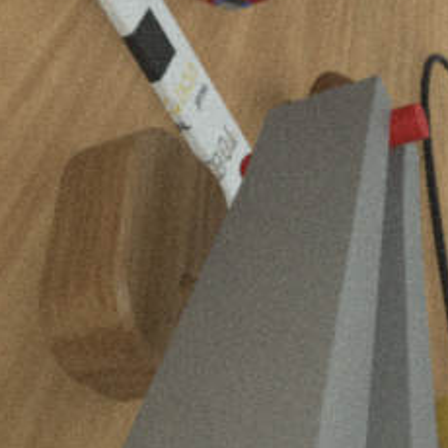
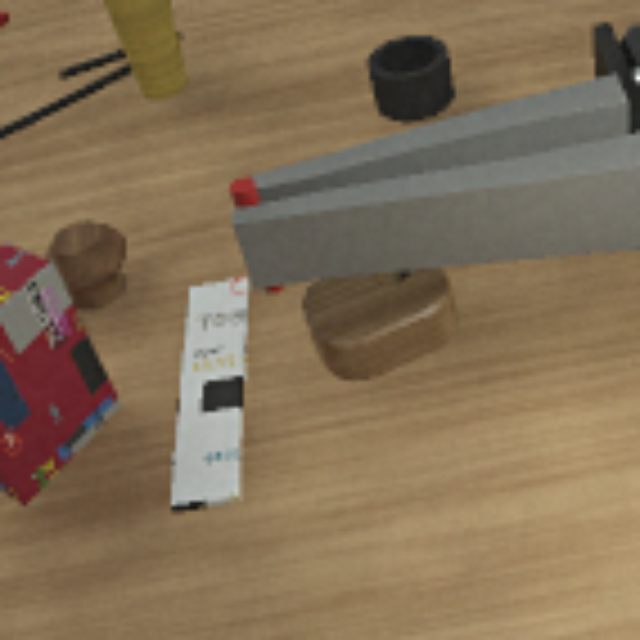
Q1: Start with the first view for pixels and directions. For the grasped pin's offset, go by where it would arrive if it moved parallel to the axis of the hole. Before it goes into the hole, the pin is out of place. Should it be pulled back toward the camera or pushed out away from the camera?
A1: Pulled back
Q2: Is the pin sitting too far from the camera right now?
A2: Yes
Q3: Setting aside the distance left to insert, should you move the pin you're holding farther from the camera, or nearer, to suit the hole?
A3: Nearer
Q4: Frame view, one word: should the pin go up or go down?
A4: down
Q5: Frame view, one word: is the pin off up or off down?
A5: up
